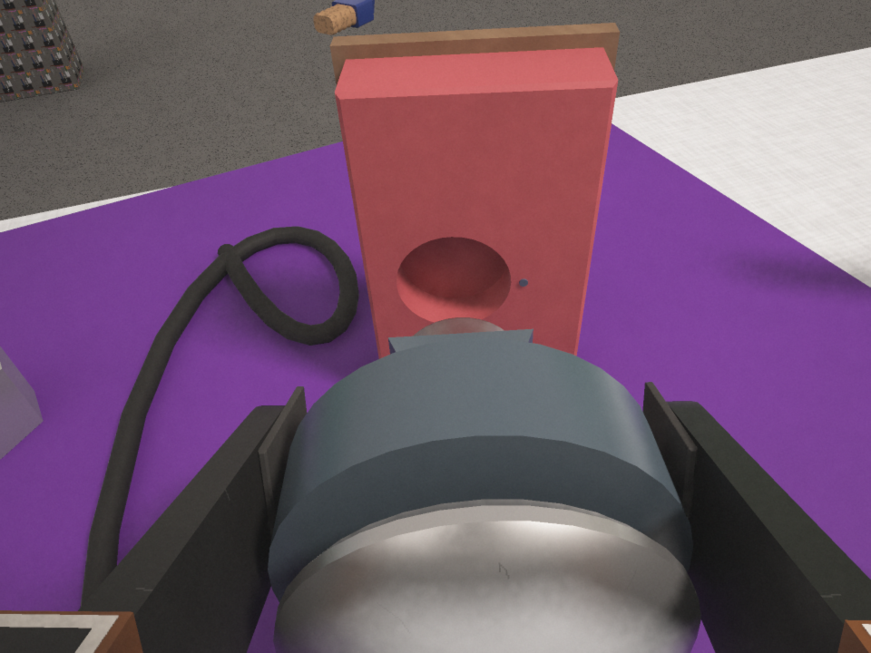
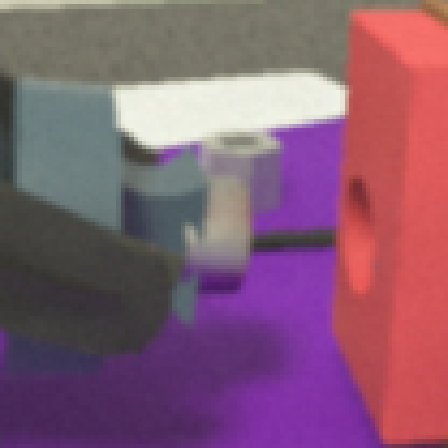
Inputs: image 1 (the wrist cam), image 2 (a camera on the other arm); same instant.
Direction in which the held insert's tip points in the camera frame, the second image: [0.94, 0.04, 0.34]
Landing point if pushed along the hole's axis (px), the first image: (459, 279)
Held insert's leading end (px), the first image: (459, 365)
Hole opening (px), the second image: (358, 236)
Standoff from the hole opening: 26.6 mm
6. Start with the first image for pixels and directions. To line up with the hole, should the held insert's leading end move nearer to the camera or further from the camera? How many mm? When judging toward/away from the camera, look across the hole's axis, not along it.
Further, 1.4 mm
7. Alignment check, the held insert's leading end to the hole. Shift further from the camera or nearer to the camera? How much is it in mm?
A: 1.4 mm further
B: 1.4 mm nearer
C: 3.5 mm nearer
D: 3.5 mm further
A
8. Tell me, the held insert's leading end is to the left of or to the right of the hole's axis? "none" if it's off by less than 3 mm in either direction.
none
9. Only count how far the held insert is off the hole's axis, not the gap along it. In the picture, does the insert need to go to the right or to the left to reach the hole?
It needs to go to the left.
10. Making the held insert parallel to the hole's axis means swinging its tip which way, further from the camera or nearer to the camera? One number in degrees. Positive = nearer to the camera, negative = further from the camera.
6
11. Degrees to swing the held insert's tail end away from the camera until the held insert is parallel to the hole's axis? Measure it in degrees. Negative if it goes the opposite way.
6
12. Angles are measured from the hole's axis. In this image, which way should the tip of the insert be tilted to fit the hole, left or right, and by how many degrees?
Right, 3 degrees
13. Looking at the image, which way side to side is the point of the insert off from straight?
Left
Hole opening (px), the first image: (453, 283)
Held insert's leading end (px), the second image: (237, 236)
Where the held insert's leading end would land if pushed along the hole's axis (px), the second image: (360, 232)
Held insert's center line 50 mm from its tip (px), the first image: (482, 612)
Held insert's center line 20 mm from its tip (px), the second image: (140, 232)
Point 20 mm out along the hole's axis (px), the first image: (452, 346)
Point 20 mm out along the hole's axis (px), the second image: (267, 238)
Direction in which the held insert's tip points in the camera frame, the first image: [-0.02, -0.60, 0.80]
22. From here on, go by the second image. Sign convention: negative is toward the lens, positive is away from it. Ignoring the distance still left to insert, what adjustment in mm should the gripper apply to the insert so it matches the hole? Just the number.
1.8
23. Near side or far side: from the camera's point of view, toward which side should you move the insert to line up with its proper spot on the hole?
Far side
